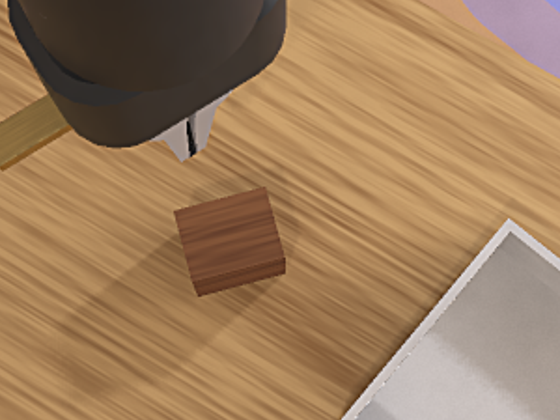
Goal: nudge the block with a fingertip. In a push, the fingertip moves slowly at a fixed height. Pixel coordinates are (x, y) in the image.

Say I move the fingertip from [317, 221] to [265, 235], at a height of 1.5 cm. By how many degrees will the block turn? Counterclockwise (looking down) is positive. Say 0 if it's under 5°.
0
